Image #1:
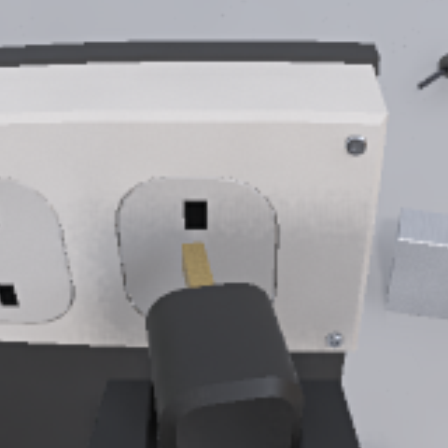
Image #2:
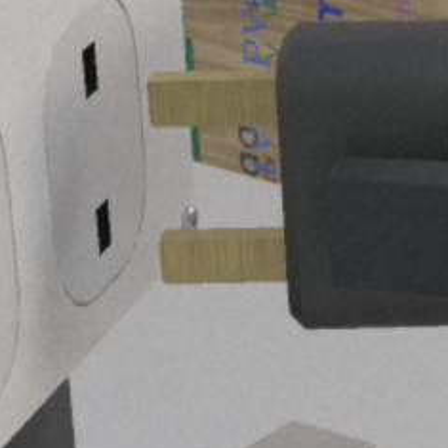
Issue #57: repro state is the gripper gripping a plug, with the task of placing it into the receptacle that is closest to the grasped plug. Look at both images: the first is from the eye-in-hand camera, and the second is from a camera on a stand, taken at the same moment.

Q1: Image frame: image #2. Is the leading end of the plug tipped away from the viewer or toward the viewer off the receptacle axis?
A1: toward
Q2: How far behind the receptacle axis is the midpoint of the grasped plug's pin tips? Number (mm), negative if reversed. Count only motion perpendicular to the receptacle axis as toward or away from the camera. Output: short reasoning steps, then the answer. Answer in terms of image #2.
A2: Image #2: leading end at (155, 179), receptacle at (97, 149)
Image #1: leading end at (194, 299), receptacle at (197, 259)
Let g be the gap along the axis, d the offset away from image #2's camera, and s the offset downward in image #2
s ≈ 3.3 mm
In image #2 it looks 7.7 mm out along the axis: 0.93 g + 0.37 d = 7.7
In image #1 it looks 0.2 mm across the axis (right is positive): 0.97 d - 0.25 s = 0.2
Solving: g = 7.9 mm, d = 1.1 mm
Answer: 1.1
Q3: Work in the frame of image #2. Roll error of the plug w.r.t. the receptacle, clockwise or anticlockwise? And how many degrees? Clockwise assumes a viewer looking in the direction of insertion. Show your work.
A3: Across its leading end, its midline runs from (148, 76) to (163, 278)
Matched to the receptacle, that would run from (147, 77) to (163, 278)
So it's rolled about 1° clockwise
Answer: 1 deg clockwise
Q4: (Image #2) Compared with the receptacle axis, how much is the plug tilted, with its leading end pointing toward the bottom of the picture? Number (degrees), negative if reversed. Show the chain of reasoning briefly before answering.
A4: Leading end at (155, 179)
20 mm back along its center line: (309, 176)
If it were straight, that would be at (302, 189)
The difference has a component of 13.5 px toward the top of the picture
At about 7.64 px/mm, that's 13.5 / 7.64 = 1.8 mm
Its tail end leans asin(1.8 / 20) = 5° that way, so its leading end points toward the bottom of the picture
Answer: 5
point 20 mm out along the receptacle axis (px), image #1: (188, 330)
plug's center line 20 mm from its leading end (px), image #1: (211, 375)
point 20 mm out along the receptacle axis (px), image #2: (243, 159)
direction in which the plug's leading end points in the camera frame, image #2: [-0.99, 0.02, -0.10]
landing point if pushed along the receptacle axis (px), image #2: (98, 175)
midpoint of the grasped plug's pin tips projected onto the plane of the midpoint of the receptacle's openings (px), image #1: (197, 273)
